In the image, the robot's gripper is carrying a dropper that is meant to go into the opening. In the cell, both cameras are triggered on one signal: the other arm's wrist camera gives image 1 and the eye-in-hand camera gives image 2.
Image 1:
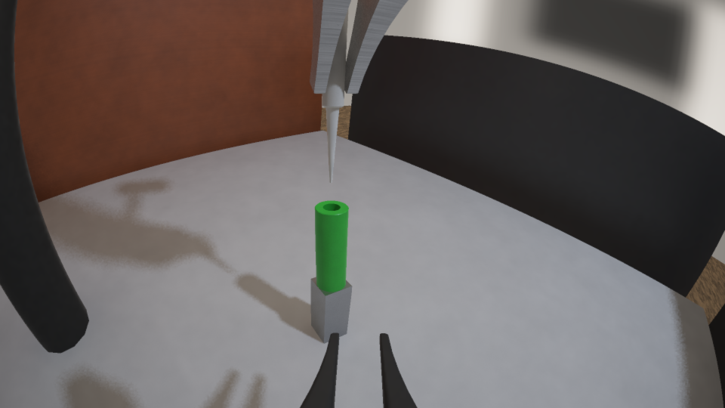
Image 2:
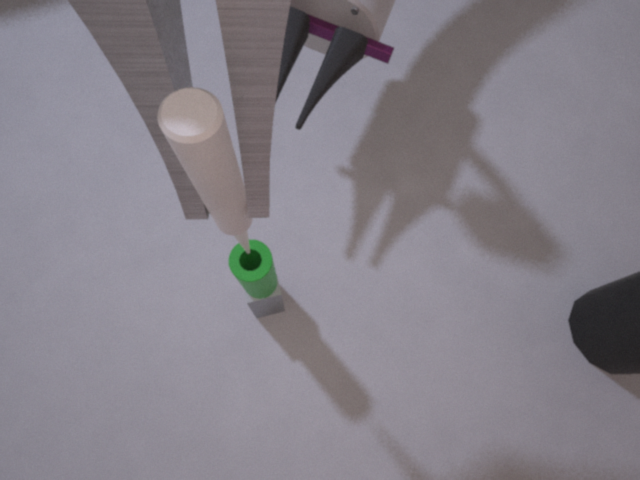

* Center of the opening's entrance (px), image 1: (331, 207)
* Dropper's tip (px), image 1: (330, 182)
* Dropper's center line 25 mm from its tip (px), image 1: (331, 142)
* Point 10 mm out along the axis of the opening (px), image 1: (332, 192)
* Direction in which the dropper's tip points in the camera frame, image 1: [-0.05, 0.91, 0.41]
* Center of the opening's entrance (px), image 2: (250, 260)
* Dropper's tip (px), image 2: (248, 251)
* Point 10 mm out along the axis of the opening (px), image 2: (248, 255)
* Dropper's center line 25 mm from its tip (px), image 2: (241, 236)
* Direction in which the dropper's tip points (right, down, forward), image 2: [-0.07, 0.27, 0.96]
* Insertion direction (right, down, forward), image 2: [-0.06, 0.27, 0.96]
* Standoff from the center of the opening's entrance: 16.8 mm
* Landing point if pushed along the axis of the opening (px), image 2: (252, 260)
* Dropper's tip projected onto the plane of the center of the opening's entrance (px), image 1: (330, 207)
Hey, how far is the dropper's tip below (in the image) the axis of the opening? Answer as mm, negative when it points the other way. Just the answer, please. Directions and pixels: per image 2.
0.0
